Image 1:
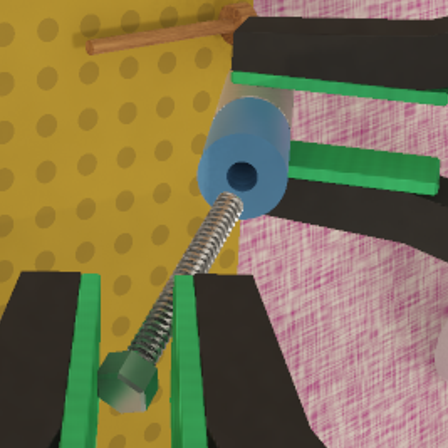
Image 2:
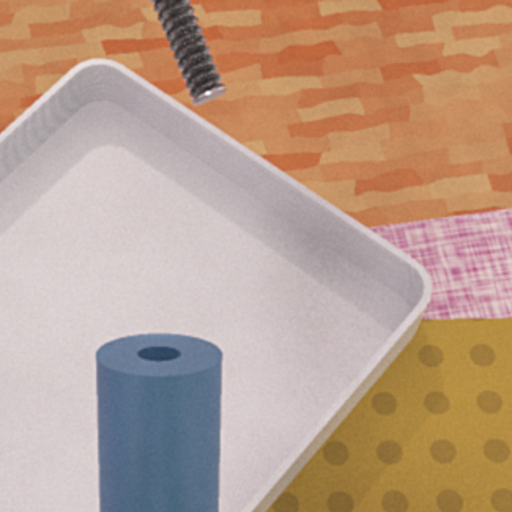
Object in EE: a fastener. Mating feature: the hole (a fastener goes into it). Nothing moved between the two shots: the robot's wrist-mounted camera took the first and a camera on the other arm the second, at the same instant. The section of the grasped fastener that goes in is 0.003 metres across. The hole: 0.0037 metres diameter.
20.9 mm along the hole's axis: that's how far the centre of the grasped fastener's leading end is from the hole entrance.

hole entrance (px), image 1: (242, 176)
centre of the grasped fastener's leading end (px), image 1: (230, 202)
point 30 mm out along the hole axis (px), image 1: (223, 273)
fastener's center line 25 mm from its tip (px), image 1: (125, 383)
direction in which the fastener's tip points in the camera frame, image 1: [0.39, -0.57, 0.72]
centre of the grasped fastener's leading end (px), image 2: (210, 98)
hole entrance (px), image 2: (159, 353)
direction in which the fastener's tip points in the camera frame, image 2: [0.39, 0.92, 0.09]
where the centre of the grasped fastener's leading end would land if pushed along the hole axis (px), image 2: (205, 352)
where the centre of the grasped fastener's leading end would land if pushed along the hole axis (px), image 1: (243, 144)

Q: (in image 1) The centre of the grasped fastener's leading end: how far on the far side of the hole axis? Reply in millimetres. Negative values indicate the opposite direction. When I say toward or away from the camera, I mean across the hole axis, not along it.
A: -3.9

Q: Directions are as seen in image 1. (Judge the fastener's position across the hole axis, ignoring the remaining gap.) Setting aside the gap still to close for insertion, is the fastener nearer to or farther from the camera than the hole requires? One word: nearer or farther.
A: nearer

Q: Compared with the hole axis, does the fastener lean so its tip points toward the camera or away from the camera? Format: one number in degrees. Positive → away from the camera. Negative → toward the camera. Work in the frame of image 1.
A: -25

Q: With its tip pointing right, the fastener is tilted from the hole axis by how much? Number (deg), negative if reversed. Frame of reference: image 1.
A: 13

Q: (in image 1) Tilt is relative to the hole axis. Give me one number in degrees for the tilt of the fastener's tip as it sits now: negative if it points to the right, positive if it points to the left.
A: -13°
